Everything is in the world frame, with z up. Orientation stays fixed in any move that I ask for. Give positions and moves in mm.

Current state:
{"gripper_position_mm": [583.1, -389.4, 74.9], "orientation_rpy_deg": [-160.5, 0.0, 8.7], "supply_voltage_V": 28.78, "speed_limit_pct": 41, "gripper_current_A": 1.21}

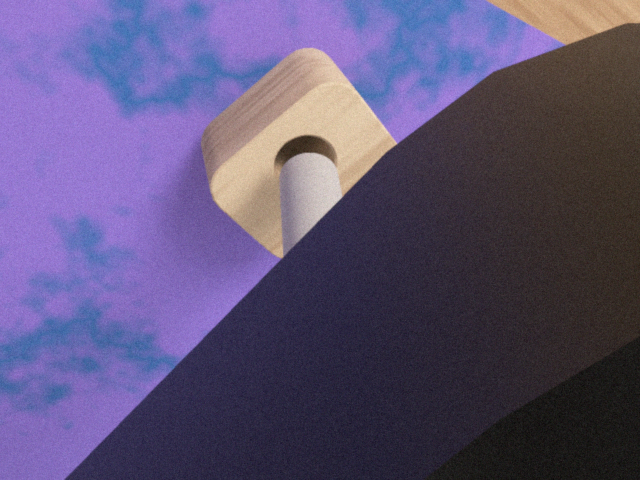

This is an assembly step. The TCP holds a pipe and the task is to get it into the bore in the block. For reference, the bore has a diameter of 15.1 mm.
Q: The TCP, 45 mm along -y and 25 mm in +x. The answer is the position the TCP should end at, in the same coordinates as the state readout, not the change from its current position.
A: [608.1, -434.4, 74.9]
